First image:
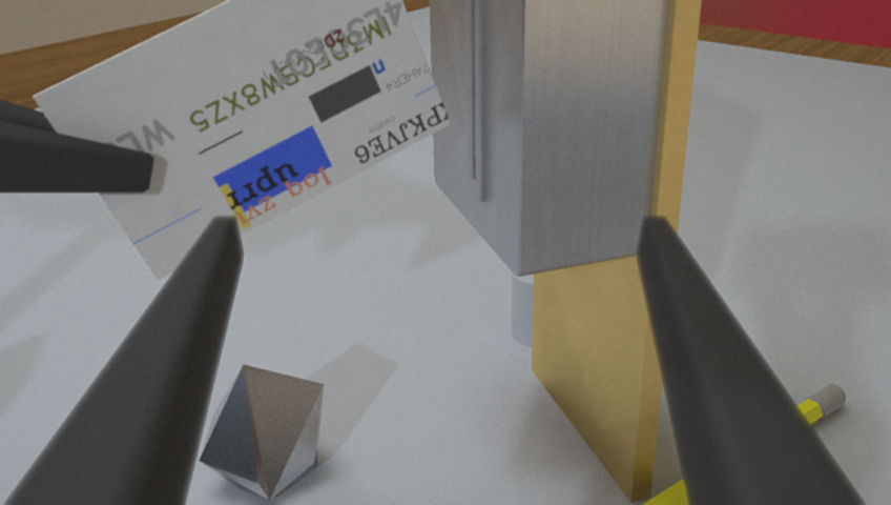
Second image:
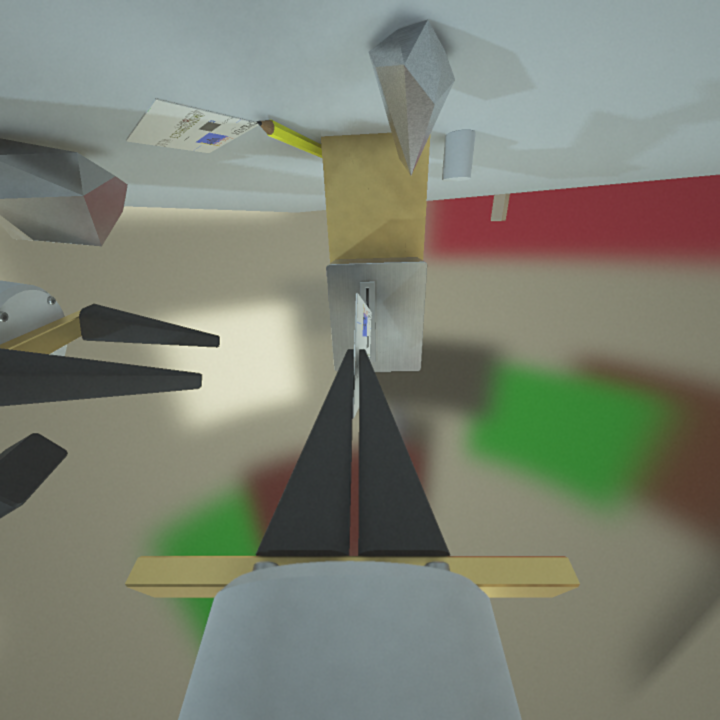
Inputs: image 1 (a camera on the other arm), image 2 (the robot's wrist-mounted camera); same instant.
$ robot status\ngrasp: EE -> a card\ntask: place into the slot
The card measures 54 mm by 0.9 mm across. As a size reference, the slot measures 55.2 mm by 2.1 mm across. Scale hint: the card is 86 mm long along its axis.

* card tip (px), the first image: (415, 32)
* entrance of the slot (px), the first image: (472, 82)
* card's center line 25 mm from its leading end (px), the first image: (327, 77)
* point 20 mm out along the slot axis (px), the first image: (399, 91)
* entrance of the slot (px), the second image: (368, 324)
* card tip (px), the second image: (369, 349)
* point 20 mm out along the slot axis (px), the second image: (367, 333)
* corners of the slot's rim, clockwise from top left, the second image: (365, 288), (368, 288), (370, 357), (367, 357)
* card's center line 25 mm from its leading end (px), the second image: (366, 350)
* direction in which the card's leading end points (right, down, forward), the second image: [0.11, -0.07, 0.99]
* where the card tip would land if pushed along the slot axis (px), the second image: (369, 342)
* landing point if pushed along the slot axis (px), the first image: (470, 27)
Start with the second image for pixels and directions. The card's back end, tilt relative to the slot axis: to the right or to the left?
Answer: left
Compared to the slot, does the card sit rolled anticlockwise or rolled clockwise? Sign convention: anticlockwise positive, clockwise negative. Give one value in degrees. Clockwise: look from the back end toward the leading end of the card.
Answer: -2
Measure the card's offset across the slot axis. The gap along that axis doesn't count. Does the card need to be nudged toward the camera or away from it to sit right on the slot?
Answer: Toward it
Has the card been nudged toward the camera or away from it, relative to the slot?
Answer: Away from it
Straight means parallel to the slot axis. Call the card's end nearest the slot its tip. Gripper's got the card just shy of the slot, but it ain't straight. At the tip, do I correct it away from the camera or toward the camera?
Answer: Toward
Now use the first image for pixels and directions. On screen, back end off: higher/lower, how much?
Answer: Lower, 21°
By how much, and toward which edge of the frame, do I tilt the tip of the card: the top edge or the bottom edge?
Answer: 21° toward the bottom edge
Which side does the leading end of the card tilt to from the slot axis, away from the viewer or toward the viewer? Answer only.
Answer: toward
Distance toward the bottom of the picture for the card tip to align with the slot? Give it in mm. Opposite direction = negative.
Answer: 14.0
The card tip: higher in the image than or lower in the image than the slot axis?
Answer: higher
